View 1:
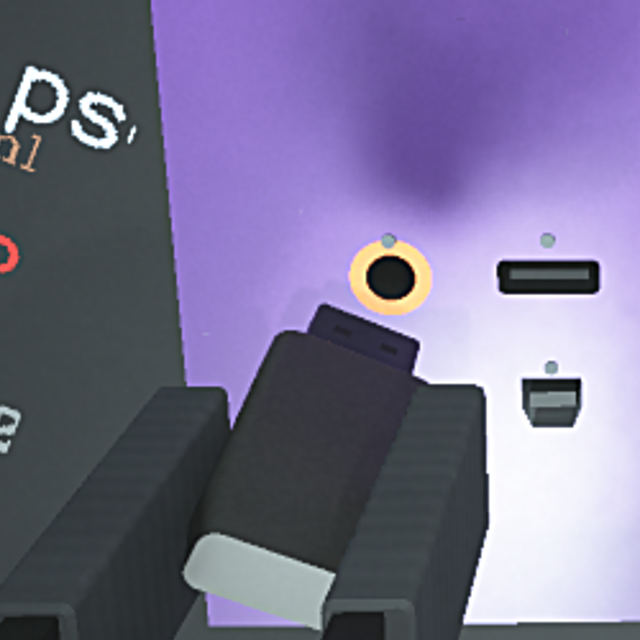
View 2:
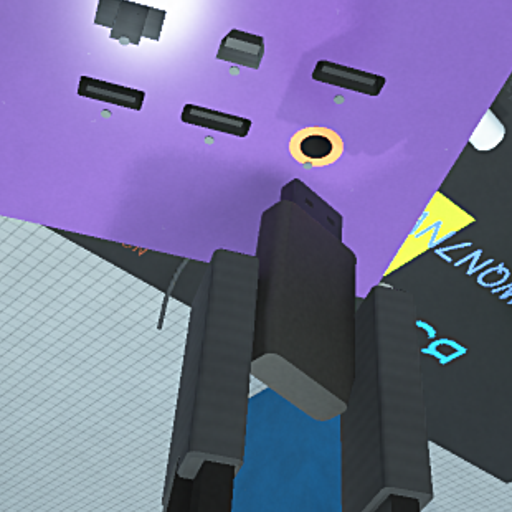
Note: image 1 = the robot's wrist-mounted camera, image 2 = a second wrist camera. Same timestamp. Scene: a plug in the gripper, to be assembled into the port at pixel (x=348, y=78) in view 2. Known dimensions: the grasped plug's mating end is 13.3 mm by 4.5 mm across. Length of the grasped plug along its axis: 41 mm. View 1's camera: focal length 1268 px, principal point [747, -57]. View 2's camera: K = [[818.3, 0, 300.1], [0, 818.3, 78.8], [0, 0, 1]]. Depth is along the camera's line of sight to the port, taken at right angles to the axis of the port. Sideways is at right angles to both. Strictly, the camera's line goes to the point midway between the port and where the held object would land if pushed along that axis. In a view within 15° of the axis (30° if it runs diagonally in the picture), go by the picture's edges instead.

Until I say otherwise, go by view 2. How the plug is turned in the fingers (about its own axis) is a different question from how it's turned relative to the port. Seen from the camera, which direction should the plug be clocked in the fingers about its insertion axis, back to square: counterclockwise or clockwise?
counterclockwise
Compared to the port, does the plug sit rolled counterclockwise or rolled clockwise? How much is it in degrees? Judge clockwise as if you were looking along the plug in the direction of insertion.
28° clockwise
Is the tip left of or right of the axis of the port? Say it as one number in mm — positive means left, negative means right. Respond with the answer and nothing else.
+7.4
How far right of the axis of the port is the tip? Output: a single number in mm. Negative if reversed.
-7.4
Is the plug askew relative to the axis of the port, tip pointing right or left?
right
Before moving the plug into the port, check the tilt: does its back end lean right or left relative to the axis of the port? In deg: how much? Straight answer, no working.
3° left
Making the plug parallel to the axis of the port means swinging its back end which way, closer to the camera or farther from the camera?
farther
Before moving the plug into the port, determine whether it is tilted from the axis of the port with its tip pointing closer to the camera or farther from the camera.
farther
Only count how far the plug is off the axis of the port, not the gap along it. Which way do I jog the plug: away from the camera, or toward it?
toward
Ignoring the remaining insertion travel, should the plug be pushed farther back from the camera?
No.
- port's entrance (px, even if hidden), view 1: [397, 403]
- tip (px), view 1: [364, 335]
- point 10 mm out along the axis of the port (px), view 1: [379, 447]
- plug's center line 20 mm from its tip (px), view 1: [329, 440]
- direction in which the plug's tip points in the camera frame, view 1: [-0.10, -0.27, 0.96]
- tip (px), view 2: [312, 202]
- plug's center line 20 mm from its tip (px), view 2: [305, 282]
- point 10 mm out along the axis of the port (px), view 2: [350, 112]
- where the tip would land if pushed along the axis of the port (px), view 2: [312, 146]
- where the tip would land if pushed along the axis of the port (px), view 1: [395, 276]
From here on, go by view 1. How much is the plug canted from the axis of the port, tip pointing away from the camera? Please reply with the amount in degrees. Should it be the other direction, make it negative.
-1
